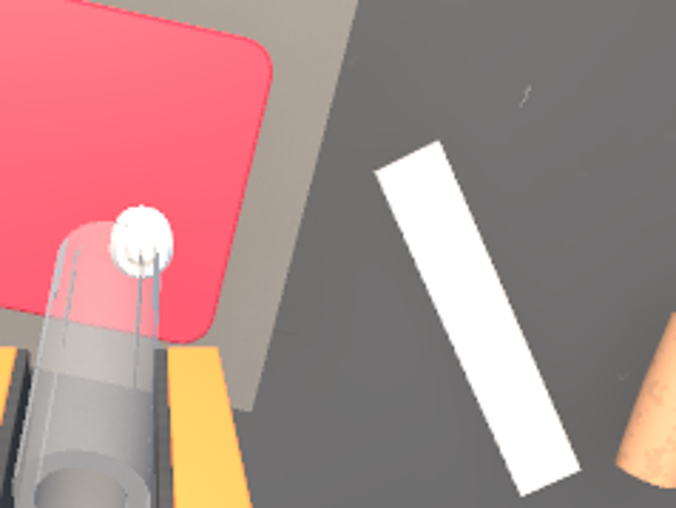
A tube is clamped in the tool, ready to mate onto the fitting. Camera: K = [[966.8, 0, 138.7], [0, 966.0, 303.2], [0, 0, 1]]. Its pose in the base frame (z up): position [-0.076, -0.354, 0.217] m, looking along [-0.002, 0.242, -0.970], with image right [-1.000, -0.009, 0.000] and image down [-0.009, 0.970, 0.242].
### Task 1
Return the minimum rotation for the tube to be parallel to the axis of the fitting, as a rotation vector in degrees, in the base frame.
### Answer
[22, -2, 0]
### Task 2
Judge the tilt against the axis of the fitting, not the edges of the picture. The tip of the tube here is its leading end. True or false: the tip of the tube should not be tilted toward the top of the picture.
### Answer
True
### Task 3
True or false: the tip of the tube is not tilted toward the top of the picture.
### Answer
False
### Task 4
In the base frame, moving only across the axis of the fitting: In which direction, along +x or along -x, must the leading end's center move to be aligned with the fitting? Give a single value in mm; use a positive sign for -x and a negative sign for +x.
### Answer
5.2
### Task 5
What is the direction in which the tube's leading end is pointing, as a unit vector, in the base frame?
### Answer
[-0.04, -0.38, -0.93]
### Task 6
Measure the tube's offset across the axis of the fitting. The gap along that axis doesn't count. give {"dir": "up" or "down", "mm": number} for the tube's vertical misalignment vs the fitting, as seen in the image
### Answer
{"dir": "down", "mm": 1.1}
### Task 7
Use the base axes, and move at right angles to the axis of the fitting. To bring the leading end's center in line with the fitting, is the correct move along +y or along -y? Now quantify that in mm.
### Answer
-y, 1.2 mm
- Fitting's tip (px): (141, 251)
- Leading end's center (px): (108, 264)
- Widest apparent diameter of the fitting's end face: 51 px
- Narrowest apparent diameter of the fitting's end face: 50 px
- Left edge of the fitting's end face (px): (116, 251)
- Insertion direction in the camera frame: [0.00, -0.24, 0.97]
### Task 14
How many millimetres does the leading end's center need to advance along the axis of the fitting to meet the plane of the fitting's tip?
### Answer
Unclear from nearly end-on: probably 3 to 19 mm. A side view would settle it.
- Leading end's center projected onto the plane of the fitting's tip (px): (109, 258)
